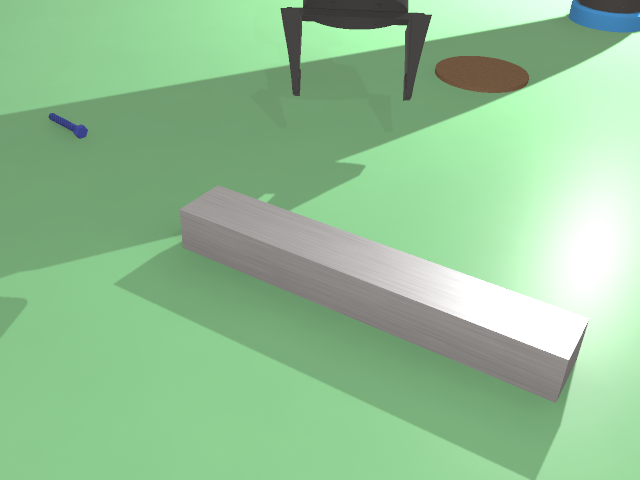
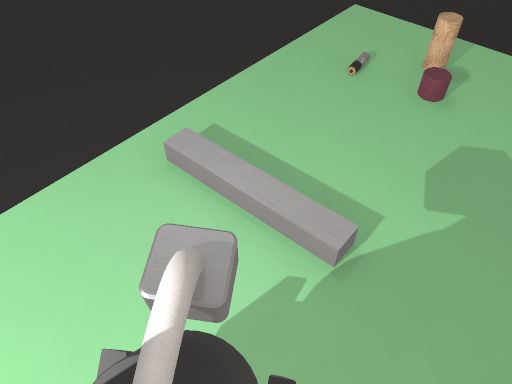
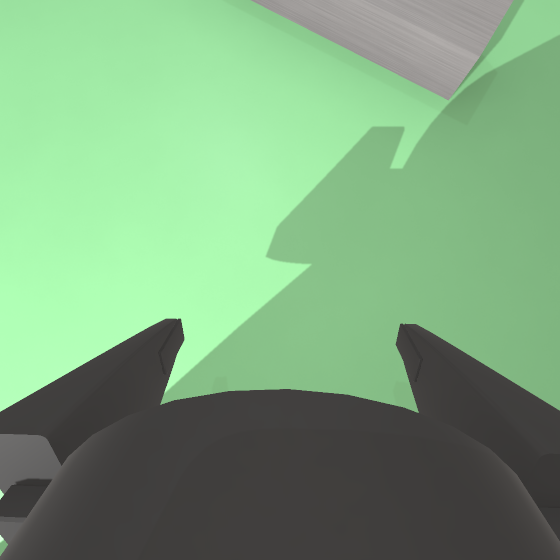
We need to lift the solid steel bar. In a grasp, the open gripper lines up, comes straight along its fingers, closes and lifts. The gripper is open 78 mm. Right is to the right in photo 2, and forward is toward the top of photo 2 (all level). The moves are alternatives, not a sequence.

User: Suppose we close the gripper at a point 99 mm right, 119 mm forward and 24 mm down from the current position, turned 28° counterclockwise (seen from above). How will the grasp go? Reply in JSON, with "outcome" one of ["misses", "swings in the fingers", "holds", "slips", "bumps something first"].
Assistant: {"outcome": "slips"}

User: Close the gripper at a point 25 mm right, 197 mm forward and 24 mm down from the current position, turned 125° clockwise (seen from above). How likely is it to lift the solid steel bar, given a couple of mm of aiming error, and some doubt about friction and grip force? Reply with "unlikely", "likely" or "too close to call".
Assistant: too close to call

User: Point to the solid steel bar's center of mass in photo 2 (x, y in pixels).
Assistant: (251, 189)
